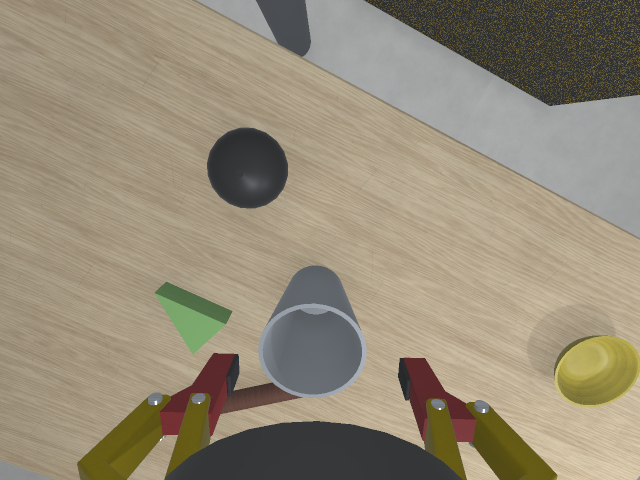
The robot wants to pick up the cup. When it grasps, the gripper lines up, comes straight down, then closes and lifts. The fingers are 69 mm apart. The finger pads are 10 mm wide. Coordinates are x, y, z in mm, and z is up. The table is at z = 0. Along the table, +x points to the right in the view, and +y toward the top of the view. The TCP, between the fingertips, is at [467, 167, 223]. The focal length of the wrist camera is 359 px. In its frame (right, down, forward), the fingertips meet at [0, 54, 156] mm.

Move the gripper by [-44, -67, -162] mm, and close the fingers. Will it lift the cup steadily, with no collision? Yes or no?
Yes

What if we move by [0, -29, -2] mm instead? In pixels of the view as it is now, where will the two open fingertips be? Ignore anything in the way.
[244, 414] and [393, 418]

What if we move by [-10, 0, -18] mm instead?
[226, 340] and [369, 343]
